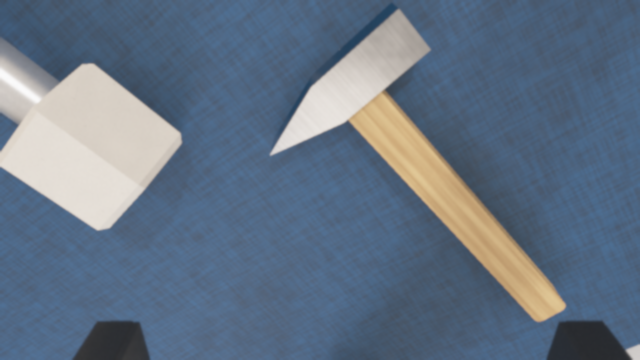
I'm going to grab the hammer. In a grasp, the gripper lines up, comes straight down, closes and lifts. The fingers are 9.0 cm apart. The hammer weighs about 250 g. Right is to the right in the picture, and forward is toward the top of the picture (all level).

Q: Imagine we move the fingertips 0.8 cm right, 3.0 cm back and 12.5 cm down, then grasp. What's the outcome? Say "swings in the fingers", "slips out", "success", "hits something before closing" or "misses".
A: hits something before closing
